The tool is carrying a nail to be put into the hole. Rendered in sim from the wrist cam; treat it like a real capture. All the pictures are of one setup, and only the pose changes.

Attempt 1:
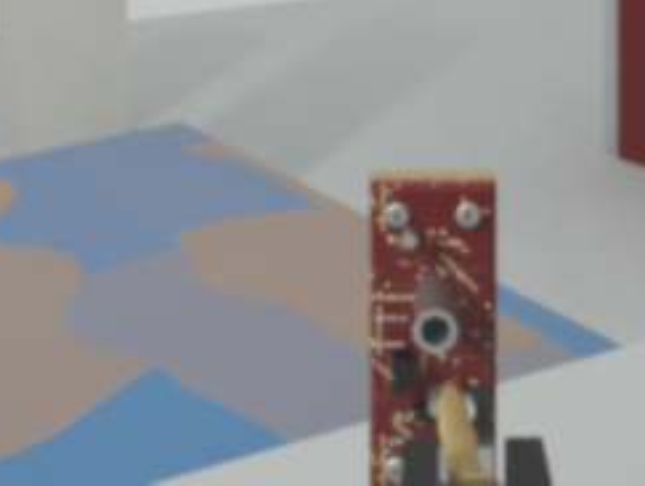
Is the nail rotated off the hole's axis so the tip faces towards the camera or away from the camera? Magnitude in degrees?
5 degrees away

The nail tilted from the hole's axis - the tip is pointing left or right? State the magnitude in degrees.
5 degrees left

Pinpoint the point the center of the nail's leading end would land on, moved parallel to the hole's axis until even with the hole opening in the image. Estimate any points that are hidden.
(446, 335)

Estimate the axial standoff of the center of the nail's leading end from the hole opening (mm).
15

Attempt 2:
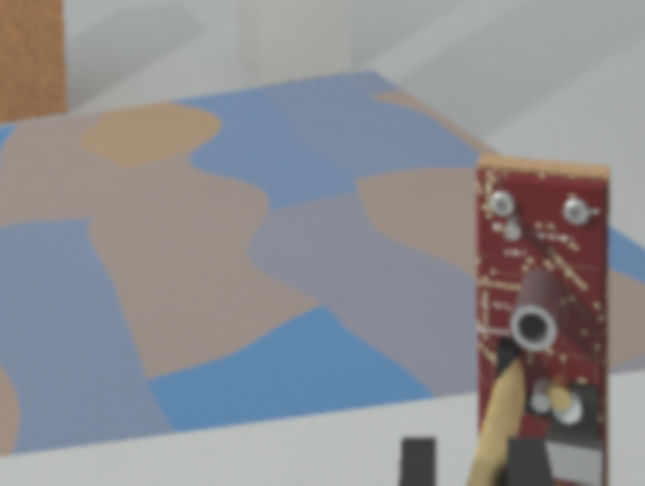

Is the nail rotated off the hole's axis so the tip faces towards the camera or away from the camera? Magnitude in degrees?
2 degrees towards

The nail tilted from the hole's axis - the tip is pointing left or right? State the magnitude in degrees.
1 degree right

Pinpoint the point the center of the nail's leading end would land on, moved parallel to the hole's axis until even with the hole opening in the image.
(527, 323)

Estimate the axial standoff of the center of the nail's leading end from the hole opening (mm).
11

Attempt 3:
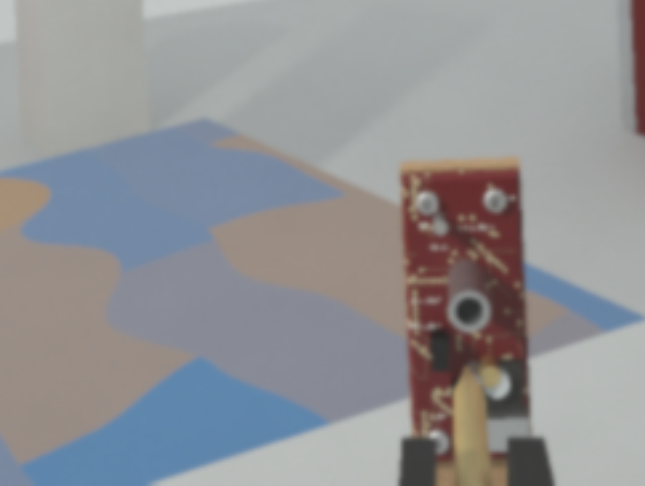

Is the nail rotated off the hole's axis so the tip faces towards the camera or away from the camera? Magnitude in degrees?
0 degrees

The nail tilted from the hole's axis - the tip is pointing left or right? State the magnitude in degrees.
0 degrees

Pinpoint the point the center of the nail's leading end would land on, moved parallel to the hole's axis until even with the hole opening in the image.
(463, 294)

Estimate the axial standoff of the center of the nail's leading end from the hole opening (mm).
24

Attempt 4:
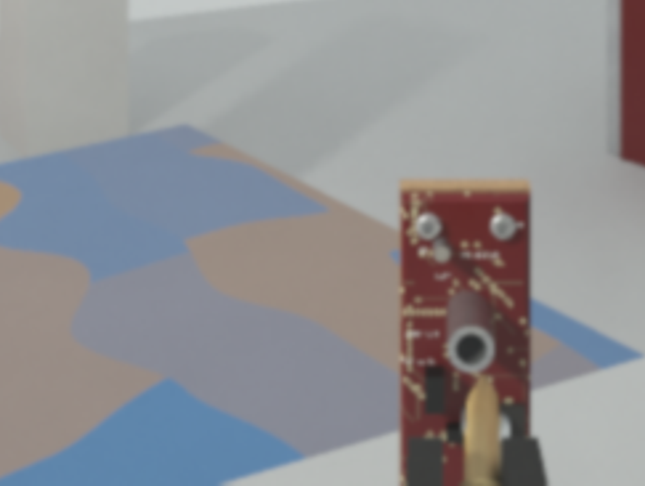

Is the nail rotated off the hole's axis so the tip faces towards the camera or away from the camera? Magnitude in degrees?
2 degrees away

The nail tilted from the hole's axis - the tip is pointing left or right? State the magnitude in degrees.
4 degrees right

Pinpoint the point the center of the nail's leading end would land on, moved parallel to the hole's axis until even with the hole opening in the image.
(481, 350)

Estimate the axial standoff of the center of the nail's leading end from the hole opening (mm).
8

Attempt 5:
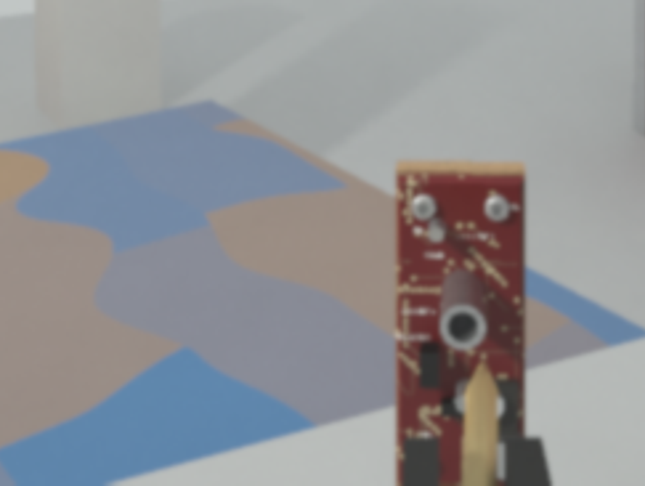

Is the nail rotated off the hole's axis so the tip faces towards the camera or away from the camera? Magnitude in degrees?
2 degrees towards

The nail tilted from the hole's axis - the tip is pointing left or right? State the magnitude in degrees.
3 degrees right

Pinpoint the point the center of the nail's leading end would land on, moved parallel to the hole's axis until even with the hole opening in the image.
(481, 327)

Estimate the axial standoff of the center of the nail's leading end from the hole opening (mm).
11

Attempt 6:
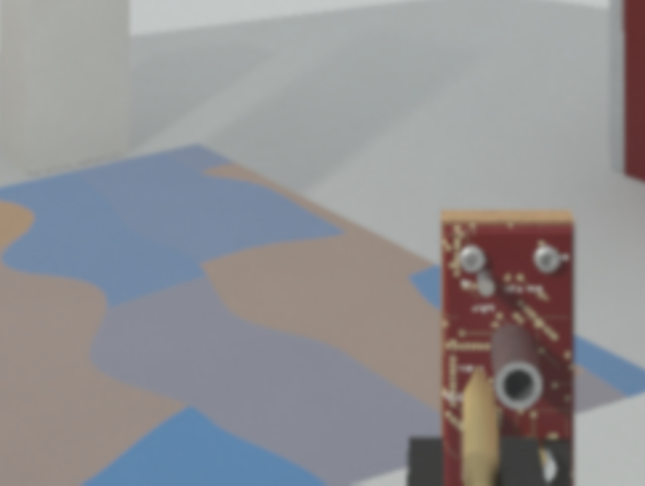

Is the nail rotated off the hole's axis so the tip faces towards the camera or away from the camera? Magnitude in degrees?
2 degrees towards

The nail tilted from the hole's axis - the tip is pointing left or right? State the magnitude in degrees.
2 degrees right

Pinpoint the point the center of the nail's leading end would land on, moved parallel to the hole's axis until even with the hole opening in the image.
(476, 349)

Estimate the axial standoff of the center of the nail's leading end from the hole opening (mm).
6

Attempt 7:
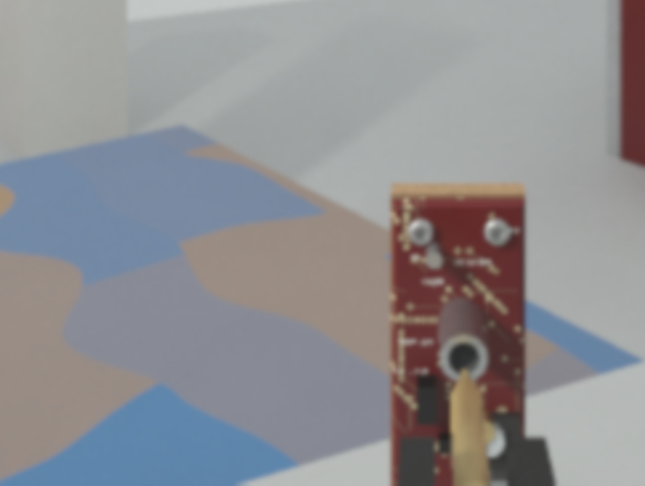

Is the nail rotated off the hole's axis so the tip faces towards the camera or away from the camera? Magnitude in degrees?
0 degrees

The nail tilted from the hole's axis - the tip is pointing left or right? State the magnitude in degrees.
0 degrees

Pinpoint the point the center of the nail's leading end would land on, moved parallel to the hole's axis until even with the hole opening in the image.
(463, 358)

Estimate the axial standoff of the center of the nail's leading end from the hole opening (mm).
4

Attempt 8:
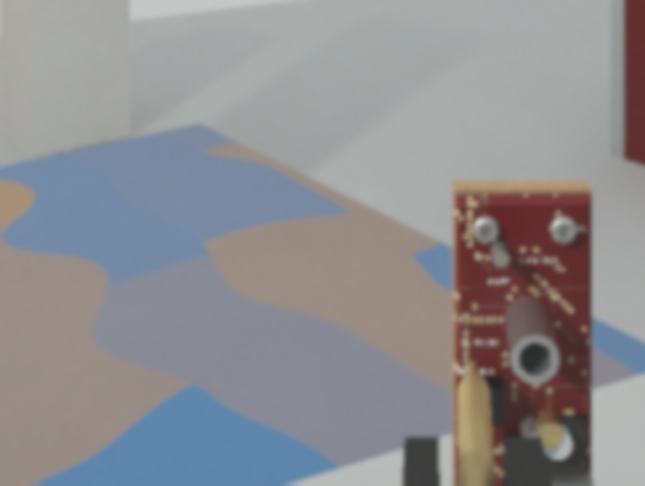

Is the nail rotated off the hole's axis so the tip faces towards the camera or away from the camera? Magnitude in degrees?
3 degrees towards

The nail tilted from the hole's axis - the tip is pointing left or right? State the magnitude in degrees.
2 degrees right

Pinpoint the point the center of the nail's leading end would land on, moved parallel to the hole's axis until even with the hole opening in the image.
(472, 362)

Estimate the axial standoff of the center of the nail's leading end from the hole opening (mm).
0
